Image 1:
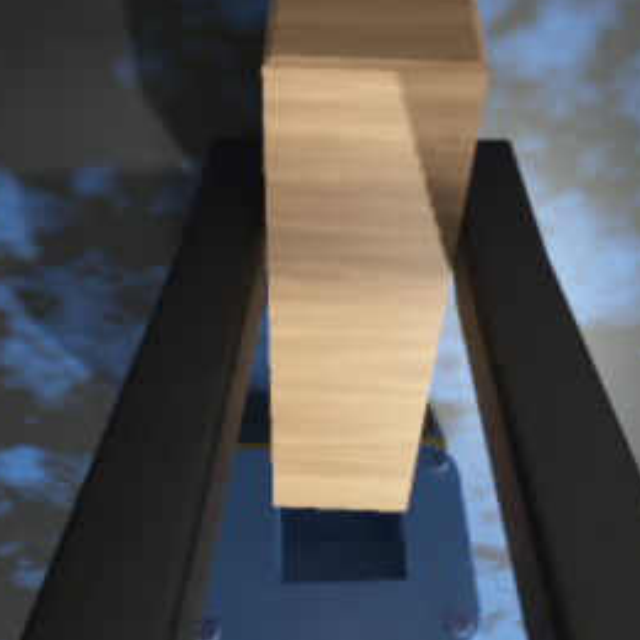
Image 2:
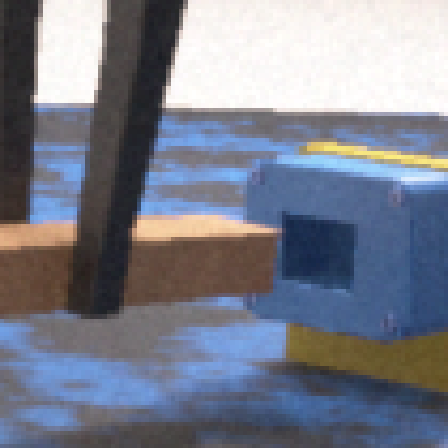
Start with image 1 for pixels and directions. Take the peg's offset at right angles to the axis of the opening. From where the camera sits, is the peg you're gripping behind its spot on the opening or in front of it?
In front

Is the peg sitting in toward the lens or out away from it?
in

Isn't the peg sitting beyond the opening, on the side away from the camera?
No

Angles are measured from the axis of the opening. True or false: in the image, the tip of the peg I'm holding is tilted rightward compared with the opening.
False

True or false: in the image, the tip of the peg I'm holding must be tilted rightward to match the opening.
True

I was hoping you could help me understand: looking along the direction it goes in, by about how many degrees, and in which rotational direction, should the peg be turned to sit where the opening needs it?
3° counterclockwise

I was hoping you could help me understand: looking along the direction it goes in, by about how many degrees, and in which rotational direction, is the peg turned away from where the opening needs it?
3° clockwise
